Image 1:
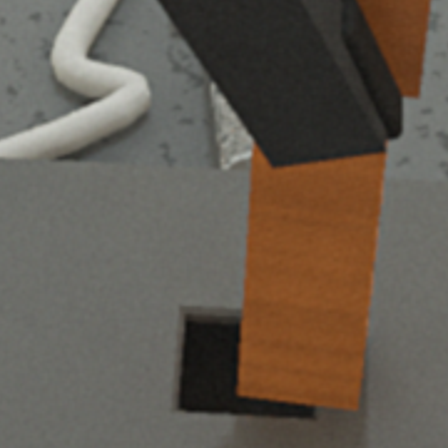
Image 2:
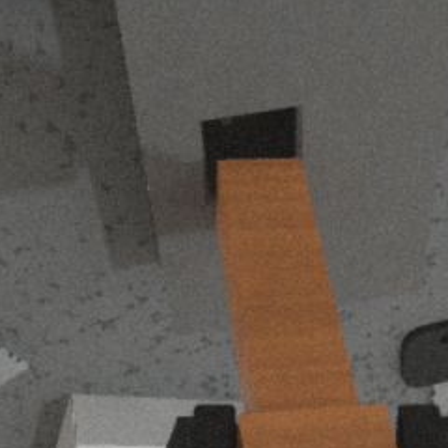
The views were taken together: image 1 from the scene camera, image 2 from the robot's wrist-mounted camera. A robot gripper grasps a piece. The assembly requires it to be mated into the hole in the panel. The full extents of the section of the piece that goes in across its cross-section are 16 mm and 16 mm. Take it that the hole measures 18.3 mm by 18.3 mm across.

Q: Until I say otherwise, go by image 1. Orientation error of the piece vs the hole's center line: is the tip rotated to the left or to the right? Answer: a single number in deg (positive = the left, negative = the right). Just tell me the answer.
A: 0

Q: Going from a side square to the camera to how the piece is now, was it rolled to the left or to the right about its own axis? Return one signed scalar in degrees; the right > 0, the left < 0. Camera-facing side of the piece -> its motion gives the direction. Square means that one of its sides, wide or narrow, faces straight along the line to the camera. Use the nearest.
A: -3

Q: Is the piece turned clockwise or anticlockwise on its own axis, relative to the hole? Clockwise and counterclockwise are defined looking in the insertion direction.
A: Clockwise

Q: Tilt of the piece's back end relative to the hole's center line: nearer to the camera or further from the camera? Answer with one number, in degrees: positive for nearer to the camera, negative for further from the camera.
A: +5

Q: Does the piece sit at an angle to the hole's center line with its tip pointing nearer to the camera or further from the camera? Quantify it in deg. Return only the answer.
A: Further, 5 degrees
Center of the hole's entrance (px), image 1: [248, 361]
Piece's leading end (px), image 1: [304, 355]
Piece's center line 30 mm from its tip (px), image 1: [317, 206]
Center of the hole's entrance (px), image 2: [252, 157]
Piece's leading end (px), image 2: [257, 192]
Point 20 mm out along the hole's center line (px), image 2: [275, 225]
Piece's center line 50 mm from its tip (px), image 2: [294, 389]
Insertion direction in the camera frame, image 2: [-0.24, -0.79, 0.57]
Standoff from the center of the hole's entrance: 1.4 mm
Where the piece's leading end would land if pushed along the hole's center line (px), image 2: [256, 187]
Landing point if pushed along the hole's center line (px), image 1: [303, 362]
